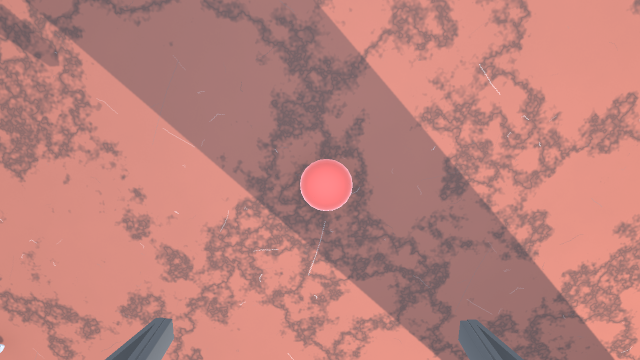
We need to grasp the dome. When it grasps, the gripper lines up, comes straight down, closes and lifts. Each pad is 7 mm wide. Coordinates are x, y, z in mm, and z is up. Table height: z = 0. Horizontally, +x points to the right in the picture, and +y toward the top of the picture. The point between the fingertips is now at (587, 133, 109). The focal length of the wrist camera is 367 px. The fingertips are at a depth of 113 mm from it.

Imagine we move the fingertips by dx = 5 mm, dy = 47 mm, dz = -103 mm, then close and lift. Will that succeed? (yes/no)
no

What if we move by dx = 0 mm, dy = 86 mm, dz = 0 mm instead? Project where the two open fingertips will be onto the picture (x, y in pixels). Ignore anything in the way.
(143, 28) and (487, 32)

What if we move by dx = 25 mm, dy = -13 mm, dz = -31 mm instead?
(269, 309) and (490, 311)

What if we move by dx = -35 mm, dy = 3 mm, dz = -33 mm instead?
(116, 269) and (339, 271)

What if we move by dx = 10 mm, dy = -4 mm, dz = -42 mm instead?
(237, 273) and (445, 274)

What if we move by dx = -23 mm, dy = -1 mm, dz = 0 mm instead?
(100, 330) and (385, 331)

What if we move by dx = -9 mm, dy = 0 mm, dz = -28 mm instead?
(179, 282) and (408, 283)

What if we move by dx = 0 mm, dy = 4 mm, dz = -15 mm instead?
(189, 289) and (443, 291)
